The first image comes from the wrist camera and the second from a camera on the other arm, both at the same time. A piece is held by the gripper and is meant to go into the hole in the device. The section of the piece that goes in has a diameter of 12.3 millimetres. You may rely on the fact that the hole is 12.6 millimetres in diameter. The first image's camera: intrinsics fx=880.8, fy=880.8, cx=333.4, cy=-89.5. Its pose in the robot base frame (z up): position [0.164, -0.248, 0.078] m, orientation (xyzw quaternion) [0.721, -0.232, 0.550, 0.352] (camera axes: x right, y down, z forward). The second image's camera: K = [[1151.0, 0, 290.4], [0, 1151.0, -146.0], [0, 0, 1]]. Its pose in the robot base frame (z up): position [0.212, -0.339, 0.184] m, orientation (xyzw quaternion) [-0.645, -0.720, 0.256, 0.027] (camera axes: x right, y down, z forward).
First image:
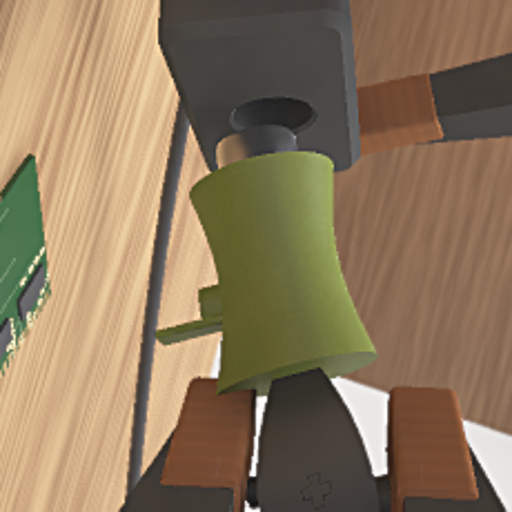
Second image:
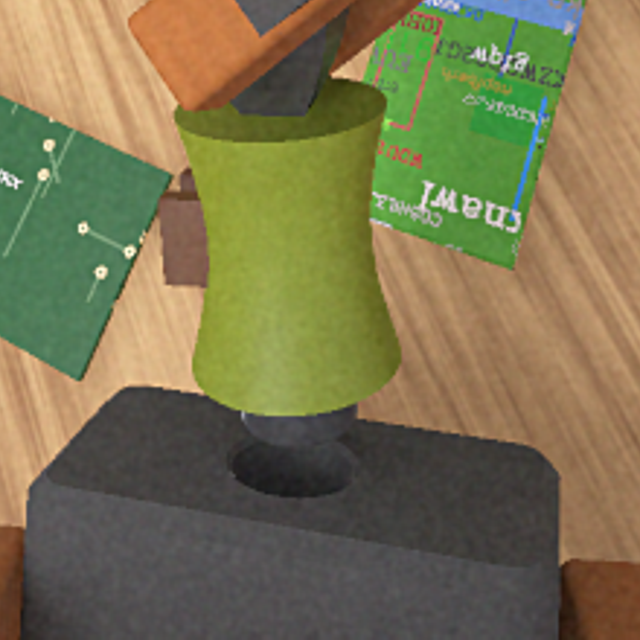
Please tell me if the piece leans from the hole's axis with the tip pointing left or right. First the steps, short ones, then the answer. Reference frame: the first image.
Tip at (254, 141)
30 mm back along its center line: (293, 349)
If it were straight, that would be at (260, 351)
The difference has a component of 32.9 px right
At about 7.47 px/mm, that's 32.9 / 7.47 = 4.4 mm
Its rear end leans asin(4.4 / 30) = 8° that way, so its tip points left
Answer: left
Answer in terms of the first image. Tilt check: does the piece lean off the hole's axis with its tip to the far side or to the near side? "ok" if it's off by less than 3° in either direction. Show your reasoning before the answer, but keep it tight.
If it were straight, the piece would be seen about 64° from end-on
It's seen about 69° from end-on
Its rear end leans 69 - 64 = 5° to the far side, so its tip points to the near side
Answer: near side
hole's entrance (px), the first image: (273, 118)
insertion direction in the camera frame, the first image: [-0.08, -0.76, 0.64]
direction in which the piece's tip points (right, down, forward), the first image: [-0.23, -0.79, 0.57]
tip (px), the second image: (300, 414)
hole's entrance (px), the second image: (292, 462)
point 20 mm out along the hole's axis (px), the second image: (302, 266)
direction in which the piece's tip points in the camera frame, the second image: [0.06, 0.99, 0.09]
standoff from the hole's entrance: 3.5 mm
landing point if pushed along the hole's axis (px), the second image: (298, 448)
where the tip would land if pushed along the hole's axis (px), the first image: (254, 120)
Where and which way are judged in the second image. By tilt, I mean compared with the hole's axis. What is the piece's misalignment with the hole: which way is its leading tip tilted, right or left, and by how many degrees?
Right, 6 degrees
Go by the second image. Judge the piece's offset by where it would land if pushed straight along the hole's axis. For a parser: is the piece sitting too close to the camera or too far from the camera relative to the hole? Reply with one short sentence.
It is too far from the camera.
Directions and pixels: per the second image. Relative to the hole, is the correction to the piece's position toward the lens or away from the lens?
Toward the lens
